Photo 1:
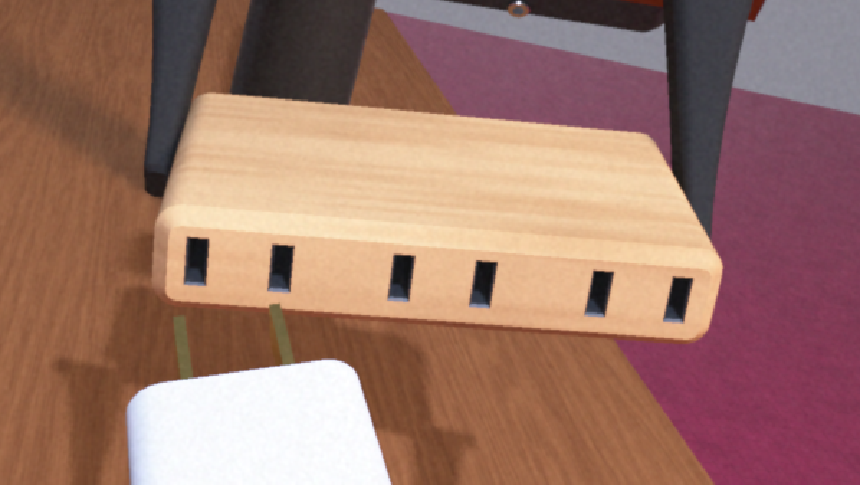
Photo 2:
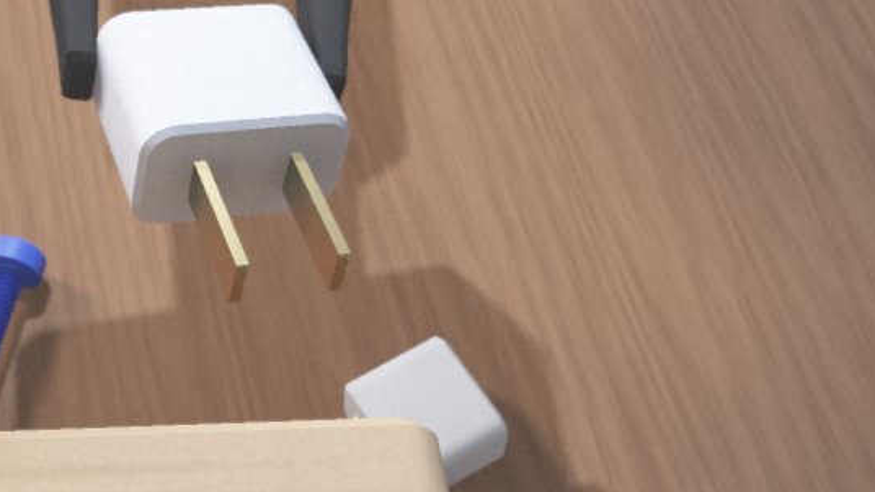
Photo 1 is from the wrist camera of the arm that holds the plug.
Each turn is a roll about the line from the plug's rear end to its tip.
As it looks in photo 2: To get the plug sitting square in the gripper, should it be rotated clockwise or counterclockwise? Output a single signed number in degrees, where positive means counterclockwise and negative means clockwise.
-1
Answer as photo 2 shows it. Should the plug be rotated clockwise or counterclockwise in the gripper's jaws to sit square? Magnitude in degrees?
1 deg clockwise
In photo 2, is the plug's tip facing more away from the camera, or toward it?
toward
